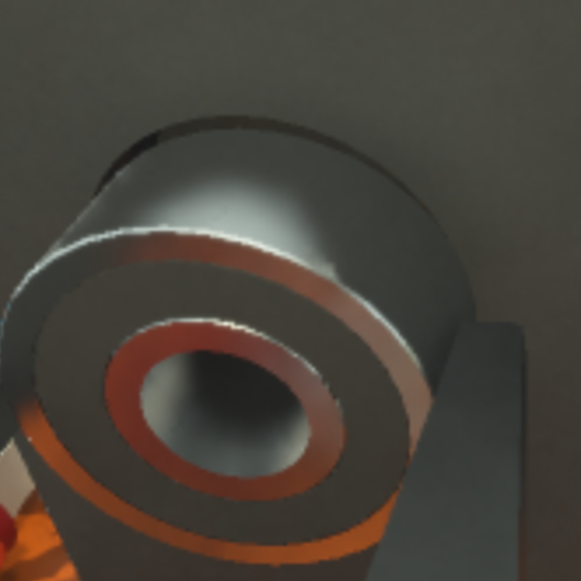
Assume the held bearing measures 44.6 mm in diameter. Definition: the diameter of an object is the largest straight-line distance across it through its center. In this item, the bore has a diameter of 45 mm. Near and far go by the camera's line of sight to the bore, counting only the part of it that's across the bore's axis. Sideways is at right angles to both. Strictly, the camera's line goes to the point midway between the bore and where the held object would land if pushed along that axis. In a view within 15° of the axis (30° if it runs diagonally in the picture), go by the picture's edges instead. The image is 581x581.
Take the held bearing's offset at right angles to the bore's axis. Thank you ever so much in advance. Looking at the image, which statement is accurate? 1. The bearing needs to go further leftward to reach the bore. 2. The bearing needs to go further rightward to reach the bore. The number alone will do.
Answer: 1
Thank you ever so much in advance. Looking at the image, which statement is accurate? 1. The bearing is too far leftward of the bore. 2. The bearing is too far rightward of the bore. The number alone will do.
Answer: 2
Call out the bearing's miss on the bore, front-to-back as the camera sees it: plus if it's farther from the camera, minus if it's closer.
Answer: -2 mm
